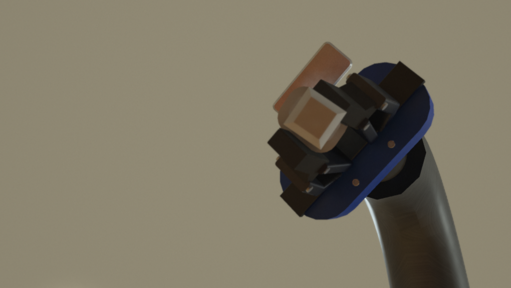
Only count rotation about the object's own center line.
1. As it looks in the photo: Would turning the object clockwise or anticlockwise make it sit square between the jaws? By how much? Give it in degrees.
Clockwise, 6.3 degrees
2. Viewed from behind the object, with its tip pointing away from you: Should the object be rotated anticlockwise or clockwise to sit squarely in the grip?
Anticlockwise
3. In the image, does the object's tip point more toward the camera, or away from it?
Toward
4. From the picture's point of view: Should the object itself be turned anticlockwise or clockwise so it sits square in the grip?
Clockwise
